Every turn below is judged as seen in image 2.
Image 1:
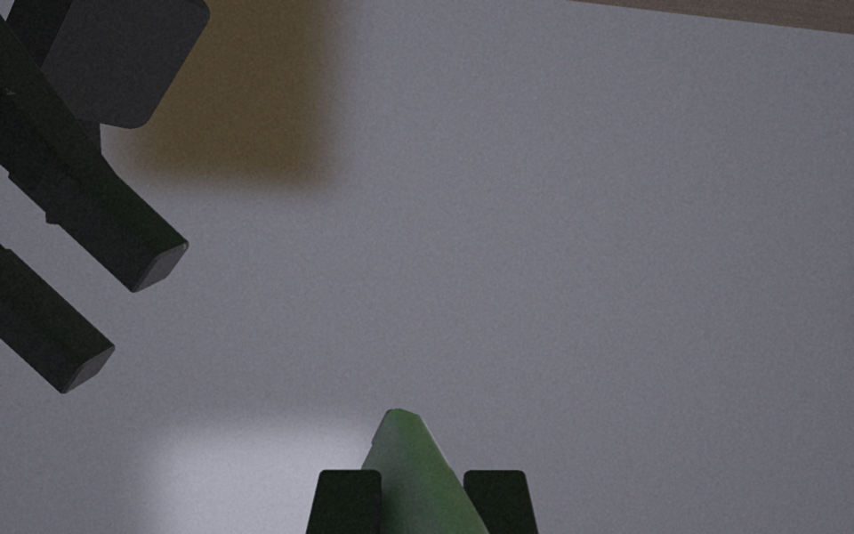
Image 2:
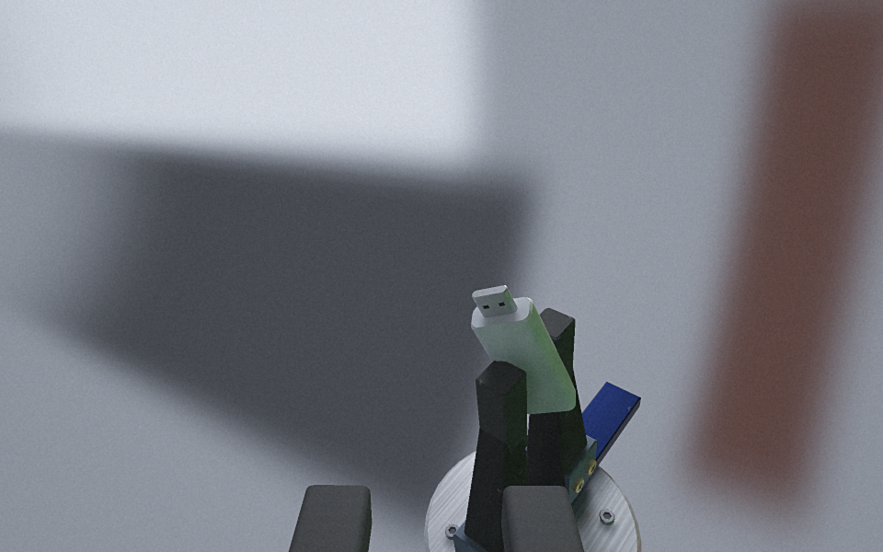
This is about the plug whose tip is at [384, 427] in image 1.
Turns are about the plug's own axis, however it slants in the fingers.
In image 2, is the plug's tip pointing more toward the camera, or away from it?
Toward
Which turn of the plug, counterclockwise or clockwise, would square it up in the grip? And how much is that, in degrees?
27 degrees clockwise
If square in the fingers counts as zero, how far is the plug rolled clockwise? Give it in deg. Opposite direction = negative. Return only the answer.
-27
